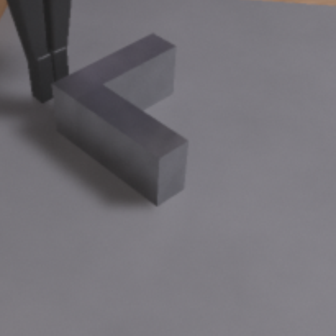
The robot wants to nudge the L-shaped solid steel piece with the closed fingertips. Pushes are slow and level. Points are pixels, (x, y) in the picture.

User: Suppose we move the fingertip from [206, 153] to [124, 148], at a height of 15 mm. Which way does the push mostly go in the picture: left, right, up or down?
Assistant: left

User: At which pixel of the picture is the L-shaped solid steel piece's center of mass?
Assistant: [121, 113]

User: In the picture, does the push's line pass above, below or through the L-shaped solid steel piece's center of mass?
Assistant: Below it

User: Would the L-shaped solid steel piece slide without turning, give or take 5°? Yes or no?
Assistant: No
